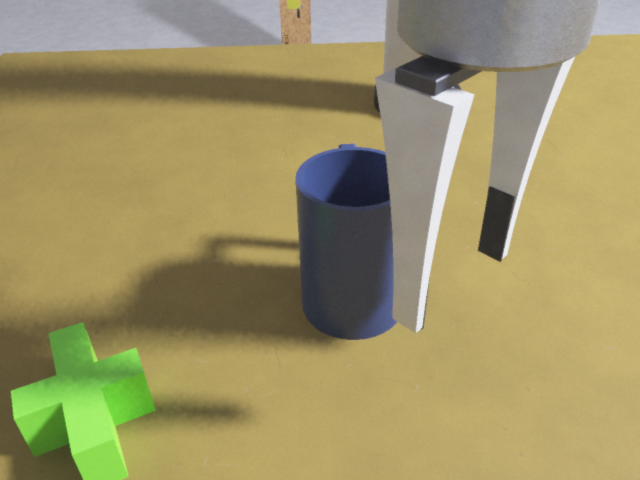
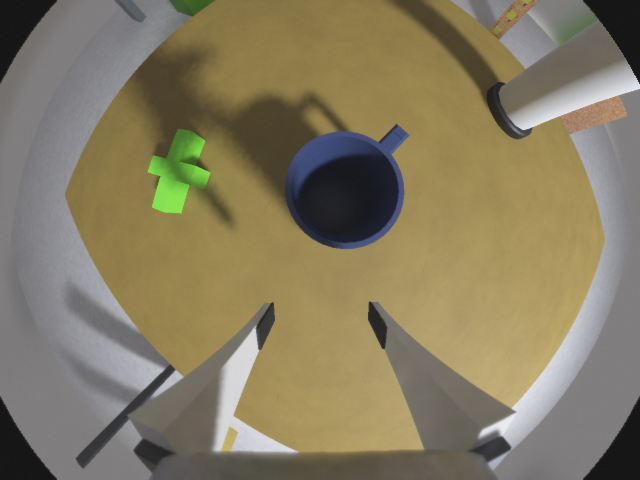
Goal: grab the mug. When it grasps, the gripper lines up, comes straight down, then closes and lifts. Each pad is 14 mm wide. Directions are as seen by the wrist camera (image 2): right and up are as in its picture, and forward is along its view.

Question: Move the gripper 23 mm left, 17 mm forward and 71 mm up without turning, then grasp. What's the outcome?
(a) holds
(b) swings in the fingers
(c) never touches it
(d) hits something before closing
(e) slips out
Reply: a

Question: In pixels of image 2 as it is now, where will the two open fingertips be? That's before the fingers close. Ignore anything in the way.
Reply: (249, 214) and (335, 212)

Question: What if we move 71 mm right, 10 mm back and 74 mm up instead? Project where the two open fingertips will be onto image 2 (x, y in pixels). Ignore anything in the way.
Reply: (378, 205) and (461, 208)

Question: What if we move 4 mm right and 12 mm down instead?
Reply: (280, 327) and (372, 326)

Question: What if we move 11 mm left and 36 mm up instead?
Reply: (258, 262) and (354, 261)

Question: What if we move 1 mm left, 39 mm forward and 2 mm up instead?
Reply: (282, 295) and (358, 294)

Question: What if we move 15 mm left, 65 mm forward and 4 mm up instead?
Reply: (273, 286) and (340, 287)

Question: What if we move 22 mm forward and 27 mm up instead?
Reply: (279, 269) and (363, 269)

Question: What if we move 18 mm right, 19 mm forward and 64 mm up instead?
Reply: (301, 222) and (386, 222)
